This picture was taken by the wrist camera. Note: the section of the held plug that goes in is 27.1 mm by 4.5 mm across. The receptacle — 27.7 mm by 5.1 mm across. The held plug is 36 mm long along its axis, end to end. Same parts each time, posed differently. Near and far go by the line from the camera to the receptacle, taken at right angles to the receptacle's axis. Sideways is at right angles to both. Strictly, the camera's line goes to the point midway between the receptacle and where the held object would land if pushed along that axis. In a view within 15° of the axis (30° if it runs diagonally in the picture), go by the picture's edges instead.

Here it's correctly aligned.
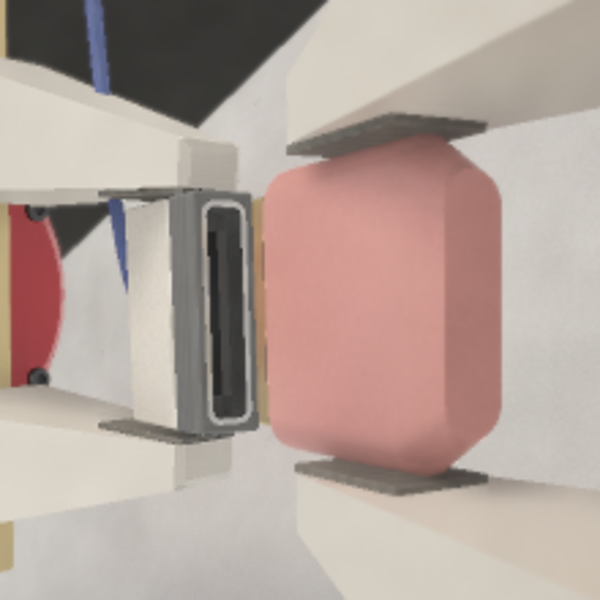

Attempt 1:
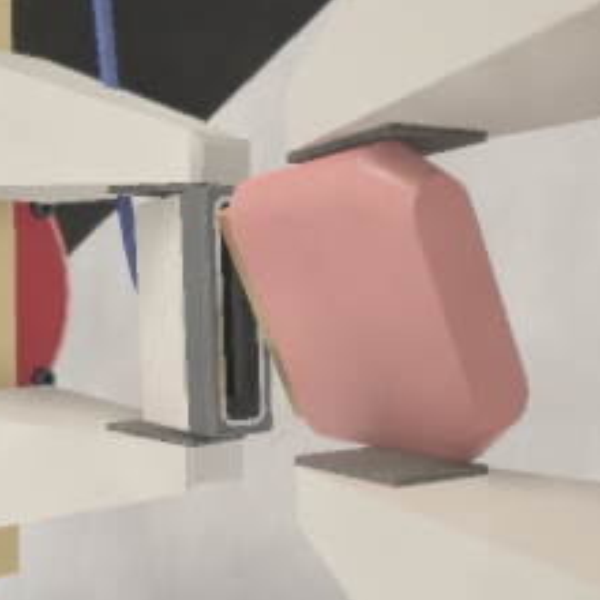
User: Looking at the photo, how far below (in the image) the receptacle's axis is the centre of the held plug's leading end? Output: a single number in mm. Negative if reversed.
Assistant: 0.2
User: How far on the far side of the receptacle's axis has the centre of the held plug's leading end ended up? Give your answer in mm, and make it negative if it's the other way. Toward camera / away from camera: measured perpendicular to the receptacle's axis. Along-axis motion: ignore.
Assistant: 0.0
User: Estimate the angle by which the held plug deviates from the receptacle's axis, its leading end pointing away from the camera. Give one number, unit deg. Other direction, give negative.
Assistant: 0.0
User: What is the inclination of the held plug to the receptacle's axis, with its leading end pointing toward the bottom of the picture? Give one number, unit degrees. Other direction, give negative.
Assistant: 0.0

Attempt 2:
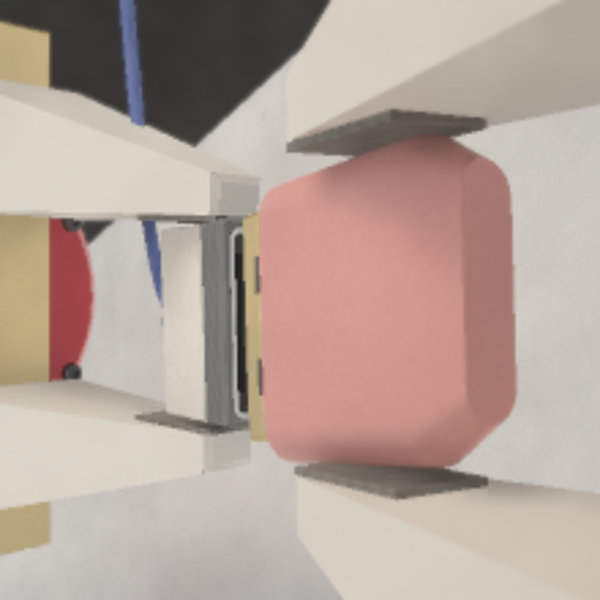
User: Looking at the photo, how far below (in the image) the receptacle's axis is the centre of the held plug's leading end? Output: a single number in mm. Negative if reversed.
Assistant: 0.7
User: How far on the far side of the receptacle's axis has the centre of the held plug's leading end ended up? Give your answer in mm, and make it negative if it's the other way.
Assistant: -14.9
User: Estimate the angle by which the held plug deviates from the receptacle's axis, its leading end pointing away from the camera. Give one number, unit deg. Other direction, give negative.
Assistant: -5.2
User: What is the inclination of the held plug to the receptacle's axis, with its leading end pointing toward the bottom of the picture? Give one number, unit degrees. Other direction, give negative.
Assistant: 6.4

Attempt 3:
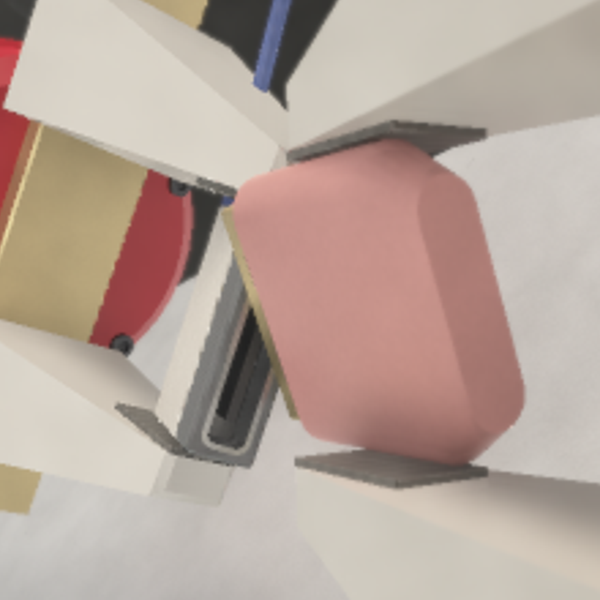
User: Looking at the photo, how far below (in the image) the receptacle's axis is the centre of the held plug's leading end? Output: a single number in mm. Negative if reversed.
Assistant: -3.6
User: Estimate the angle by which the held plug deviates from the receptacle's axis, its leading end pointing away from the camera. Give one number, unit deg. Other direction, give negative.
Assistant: -10.5
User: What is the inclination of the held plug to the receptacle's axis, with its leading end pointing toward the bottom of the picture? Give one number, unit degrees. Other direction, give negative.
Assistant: 10.5

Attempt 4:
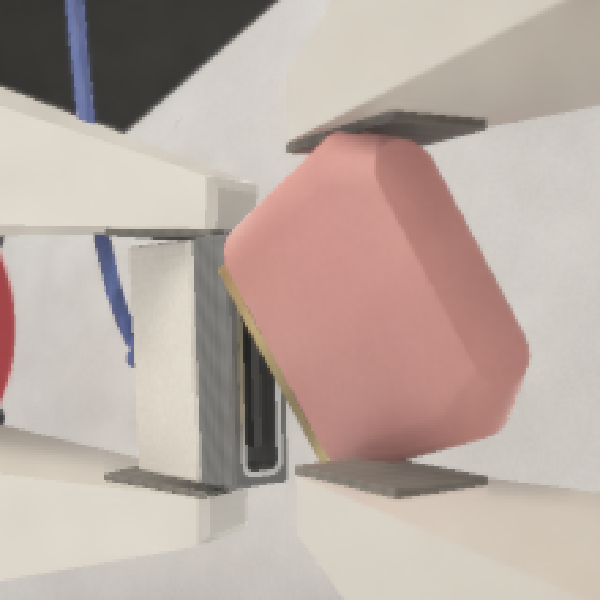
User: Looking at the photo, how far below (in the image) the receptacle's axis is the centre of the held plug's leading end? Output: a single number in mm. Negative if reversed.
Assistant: -0.2
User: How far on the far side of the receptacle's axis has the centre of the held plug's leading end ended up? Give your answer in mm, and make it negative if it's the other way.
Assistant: 0.0
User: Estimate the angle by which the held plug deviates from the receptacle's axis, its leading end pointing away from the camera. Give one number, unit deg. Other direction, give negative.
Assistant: 14.4
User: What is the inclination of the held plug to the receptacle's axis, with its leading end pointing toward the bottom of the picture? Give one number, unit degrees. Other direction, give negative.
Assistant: 14.7

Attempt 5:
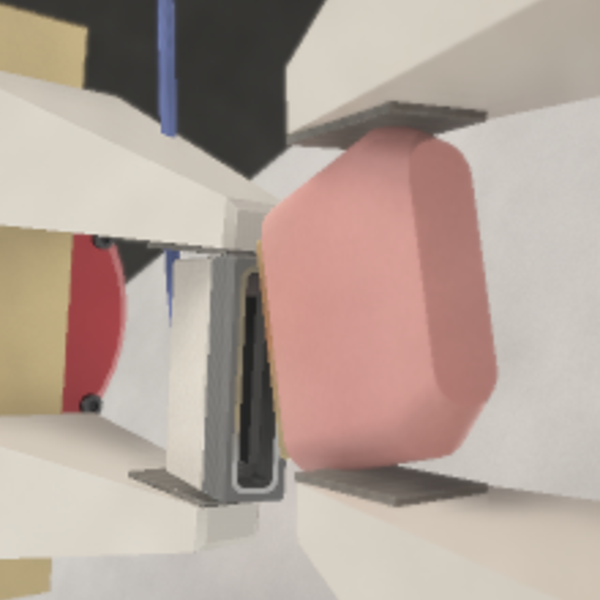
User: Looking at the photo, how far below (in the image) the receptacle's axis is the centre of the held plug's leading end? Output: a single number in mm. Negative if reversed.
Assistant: -4.6
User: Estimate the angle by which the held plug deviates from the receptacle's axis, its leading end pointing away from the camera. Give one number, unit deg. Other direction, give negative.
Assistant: 2.6
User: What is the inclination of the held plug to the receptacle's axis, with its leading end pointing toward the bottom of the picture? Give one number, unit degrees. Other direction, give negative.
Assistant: 13.9

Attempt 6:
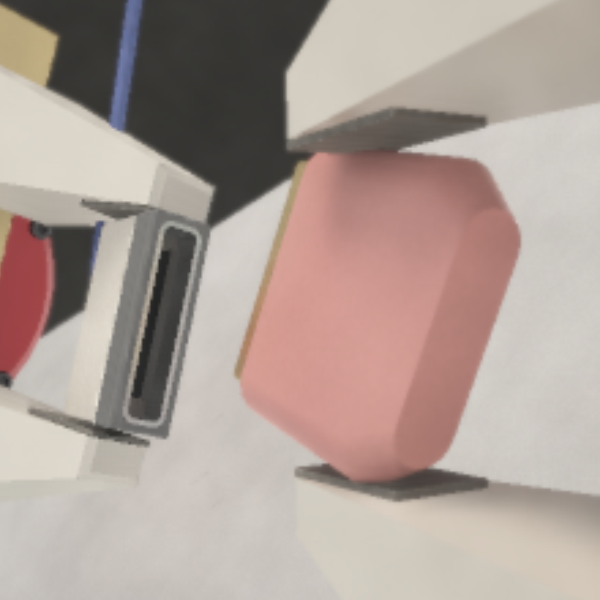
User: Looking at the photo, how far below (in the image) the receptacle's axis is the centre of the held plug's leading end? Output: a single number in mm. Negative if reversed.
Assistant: -5.3
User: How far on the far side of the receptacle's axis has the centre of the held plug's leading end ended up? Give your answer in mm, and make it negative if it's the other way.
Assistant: 5.5
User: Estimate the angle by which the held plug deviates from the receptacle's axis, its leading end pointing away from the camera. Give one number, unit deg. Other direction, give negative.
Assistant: 3.4
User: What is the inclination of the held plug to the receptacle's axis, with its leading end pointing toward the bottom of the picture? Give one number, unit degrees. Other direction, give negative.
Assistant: -12.5

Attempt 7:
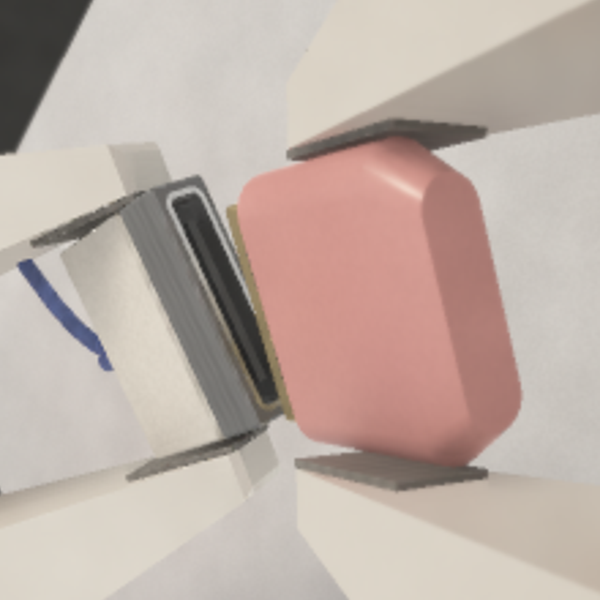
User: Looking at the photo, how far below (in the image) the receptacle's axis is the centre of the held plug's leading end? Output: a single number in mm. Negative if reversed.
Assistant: 3.6
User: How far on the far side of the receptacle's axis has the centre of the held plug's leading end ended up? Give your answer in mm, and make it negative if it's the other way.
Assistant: 0.7
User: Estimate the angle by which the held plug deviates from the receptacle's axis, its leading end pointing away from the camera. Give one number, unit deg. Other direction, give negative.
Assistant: 16.8
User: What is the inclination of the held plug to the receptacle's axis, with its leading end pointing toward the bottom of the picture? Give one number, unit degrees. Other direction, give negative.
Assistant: -11.0
